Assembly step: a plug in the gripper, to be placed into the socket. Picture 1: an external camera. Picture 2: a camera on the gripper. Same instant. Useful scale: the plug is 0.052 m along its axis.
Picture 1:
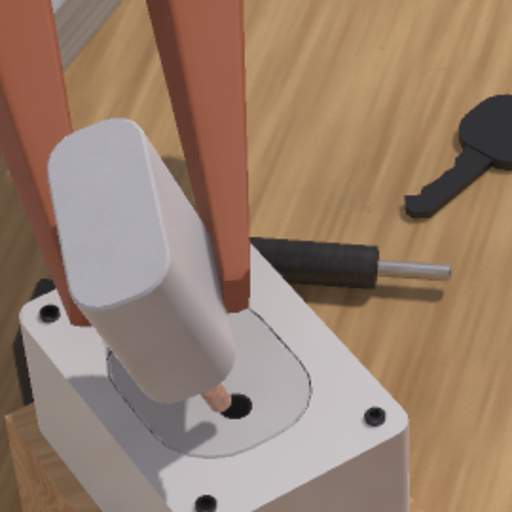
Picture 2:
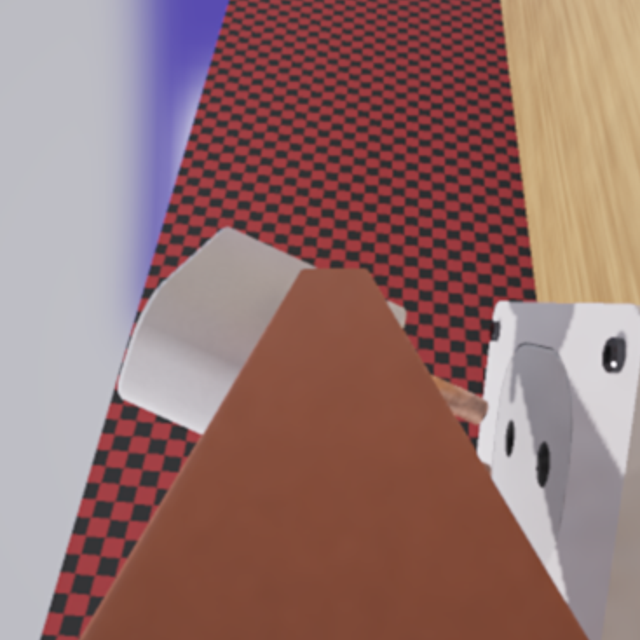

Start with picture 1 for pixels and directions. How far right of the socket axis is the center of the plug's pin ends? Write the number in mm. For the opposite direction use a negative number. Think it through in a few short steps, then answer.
Tip at (211, 361), socket at (208, 375)
Gap along the axis ≈ 5.6 mm
Pushed straight in, it lands at (213, 381)
Its miss has a component of 4.8 px right
Scale that way ≈ 5.35 px/mm
Offset = 4.8 / 5.35 = 0.9 mm
Answer: 0.9

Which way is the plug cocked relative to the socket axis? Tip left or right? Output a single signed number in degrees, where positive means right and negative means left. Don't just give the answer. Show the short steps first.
Tip at (211, 361)
50 mm back along its center line: (110, 216)
If it were straight, that would be at (192, 164)
The difference has a component of 86.7 px left
At about 5.9 px/mm, that's 86.7 / 5.9 = 14.7 mm
Its tail end leans asin(14.7 / 50) = 17° that way, so its tip points right
Answer: 17

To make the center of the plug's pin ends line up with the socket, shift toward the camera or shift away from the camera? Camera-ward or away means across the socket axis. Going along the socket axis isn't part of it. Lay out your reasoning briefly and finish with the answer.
Picture 1: tip at (211, 361), socket at (208, 375)
Picture 2: tip at (485, 444), socket at (524, 450)
Let g be the gap along the axis, d the offset away from picture 1's camera, and s the offset to the right in picture 1
s ≈ 0.9 mm
In picture 1 it looks 2.4 mm out along the axis: 0.67 g + 0.74 d = 2.4
In picture 2 it looks 5.9 mm out along the axis: 0.96 g - 0.21 d + 0.17 s = 5.9
Solving: g = 5.6 mm, d = -1.8 mm
Answer: away

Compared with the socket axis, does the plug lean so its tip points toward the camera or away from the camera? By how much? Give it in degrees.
9 degrees away

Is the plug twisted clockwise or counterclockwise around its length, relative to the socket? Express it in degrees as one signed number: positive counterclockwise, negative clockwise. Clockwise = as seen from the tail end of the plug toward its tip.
-23

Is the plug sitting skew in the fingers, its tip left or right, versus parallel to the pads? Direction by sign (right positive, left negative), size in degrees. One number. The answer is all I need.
23
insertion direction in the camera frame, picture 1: [0.04, 0.68, 0.73]
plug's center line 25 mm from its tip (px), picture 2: (338, 377)
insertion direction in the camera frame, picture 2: [1.00, 0.09, 0.01]
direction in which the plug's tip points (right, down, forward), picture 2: [0.91, 0.41, 0.04]
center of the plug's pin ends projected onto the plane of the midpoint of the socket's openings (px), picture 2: (521, 447)
